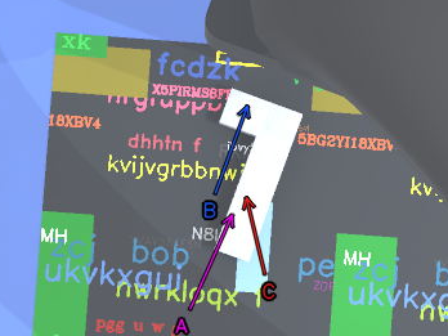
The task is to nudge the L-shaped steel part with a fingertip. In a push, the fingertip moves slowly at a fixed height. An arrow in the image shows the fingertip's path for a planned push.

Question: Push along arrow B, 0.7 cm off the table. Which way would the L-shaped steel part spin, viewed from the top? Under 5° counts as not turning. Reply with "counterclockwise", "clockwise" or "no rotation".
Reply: clockwise
